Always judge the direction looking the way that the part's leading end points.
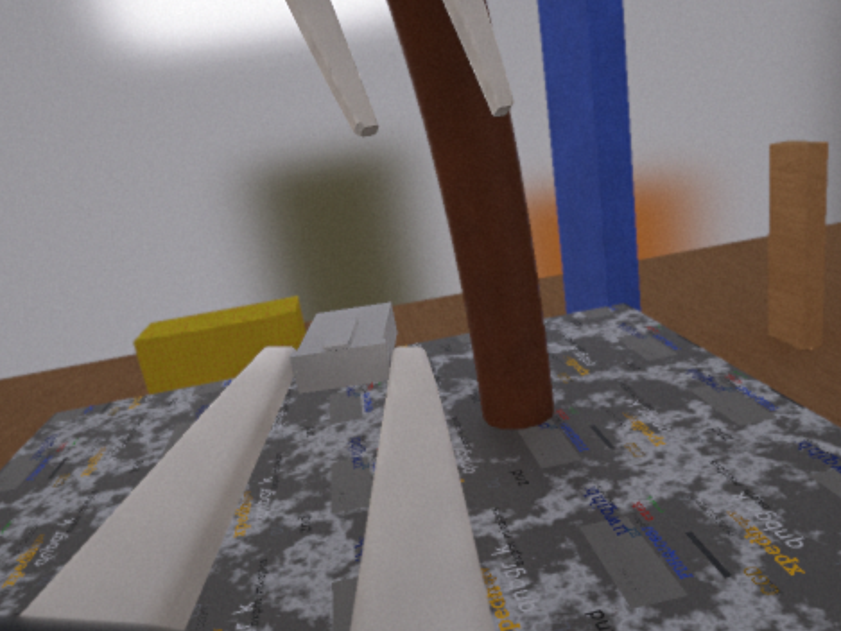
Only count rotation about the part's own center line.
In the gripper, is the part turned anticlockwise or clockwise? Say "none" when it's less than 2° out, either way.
anticlockwise
